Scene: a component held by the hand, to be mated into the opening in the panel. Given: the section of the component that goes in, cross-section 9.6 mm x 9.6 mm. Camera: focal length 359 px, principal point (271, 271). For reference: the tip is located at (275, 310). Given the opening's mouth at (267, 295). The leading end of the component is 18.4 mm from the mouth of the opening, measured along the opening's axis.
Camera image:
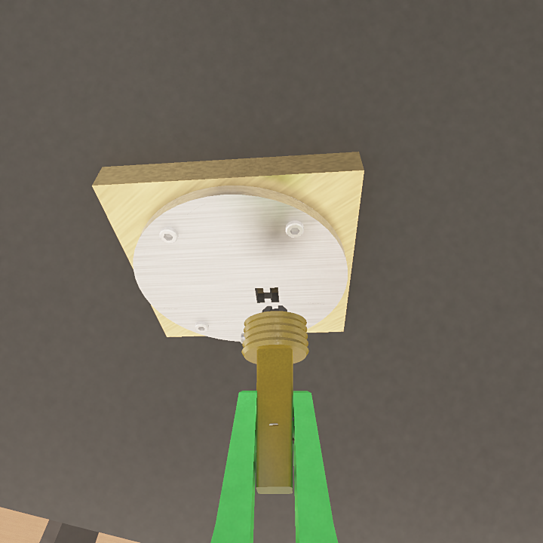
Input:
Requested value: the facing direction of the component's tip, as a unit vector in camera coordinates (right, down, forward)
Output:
[0.01, -0.72, 0.70]
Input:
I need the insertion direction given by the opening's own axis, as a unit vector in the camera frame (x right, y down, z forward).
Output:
[0.01, -0.72, 0.69]
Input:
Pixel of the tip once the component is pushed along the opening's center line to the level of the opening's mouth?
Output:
(275, 276)
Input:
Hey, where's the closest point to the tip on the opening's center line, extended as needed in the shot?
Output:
(266, 328)
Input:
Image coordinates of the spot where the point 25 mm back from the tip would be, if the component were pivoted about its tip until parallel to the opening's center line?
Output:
(275, 367)
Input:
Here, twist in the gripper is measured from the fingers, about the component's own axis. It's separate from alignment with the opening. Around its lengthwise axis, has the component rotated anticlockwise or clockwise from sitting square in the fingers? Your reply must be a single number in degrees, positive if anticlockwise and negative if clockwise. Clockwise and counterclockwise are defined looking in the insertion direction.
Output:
3.7
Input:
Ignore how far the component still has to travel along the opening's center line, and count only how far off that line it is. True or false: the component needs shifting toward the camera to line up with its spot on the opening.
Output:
False
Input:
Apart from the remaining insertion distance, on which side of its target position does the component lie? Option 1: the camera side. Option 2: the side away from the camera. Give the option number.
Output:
1
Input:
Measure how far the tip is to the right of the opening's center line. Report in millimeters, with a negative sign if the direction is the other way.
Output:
4
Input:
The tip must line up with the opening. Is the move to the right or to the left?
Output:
Left
